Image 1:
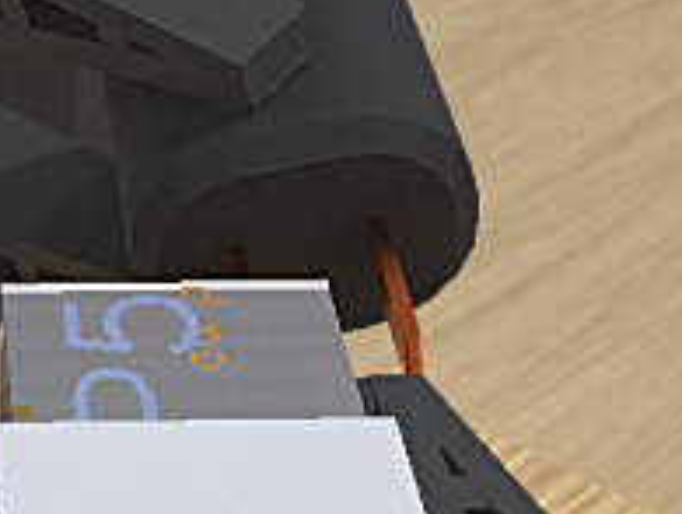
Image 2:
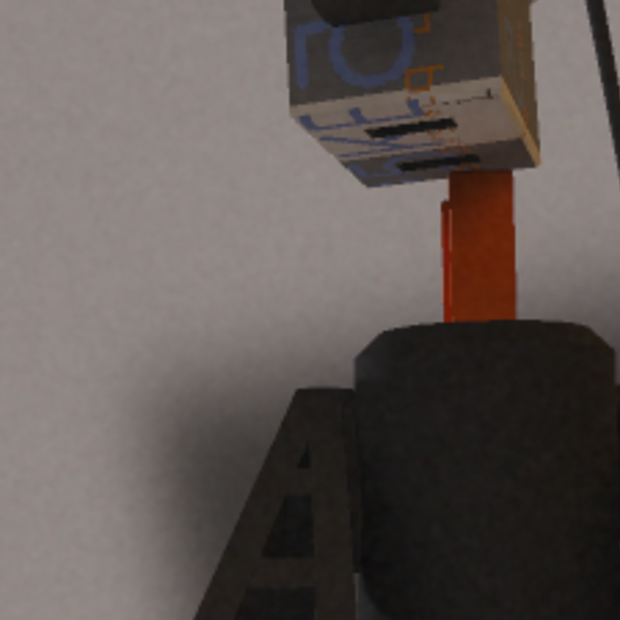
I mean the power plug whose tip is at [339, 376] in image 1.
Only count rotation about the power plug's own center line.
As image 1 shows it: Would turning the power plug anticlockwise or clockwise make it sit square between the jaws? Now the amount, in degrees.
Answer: 3° anticlockwise
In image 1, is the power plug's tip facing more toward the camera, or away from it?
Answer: toward
